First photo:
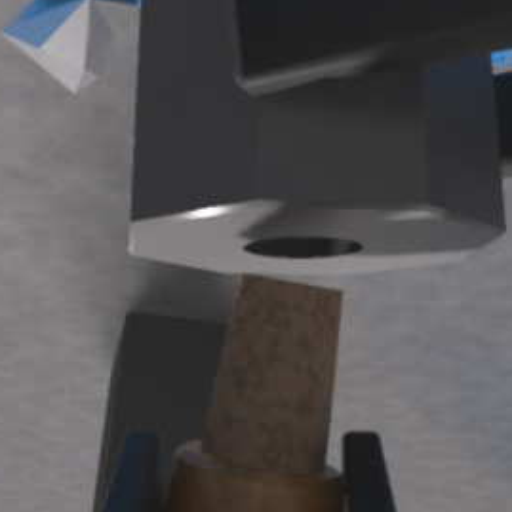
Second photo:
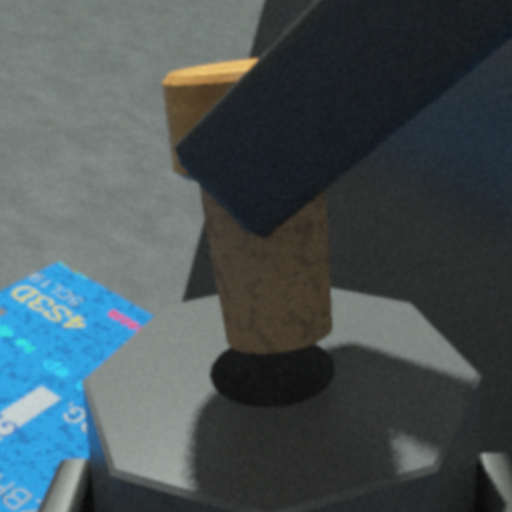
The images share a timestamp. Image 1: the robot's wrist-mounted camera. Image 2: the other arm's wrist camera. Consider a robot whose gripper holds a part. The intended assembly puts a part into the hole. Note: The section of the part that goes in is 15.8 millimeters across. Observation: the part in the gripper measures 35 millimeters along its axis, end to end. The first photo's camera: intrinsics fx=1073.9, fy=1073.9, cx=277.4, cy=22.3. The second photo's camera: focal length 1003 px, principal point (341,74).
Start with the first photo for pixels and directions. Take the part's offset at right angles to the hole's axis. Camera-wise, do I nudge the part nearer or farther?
farther
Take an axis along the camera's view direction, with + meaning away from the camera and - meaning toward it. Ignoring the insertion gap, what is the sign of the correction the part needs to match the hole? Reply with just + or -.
+
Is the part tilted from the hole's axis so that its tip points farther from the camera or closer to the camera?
Closer
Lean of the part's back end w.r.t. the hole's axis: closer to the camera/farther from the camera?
Farther
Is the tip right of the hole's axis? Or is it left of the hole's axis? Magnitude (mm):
Left, 1.6 mm
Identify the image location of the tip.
(291,281)
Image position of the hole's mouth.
(303,248)
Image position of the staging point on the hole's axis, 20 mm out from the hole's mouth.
(305,406)
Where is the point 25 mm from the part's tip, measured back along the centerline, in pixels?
(258,481)
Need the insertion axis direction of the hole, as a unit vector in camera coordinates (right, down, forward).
[0.00, -0.93, 0.38]
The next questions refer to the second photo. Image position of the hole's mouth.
(272,369)
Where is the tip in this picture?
(279,333)
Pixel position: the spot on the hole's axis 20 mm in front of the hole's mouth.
(268,229)
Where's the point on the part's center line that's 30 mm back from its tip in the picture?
(253,105)
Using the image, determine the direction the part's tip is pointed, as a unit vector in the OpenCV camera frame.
[0.11, 0.99, 0.09]
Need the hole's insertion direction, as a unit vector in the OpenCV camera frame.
[0.01, 0.96, 0.29]
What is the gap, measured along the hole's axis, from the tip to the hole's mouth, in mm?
4.5 mm
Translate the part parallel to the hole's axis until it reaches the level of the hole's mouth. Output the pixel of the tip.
(280,363)
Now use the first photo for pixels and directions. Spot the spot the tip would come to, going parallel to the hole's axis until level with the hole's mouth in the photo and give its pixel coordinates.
(291,247)
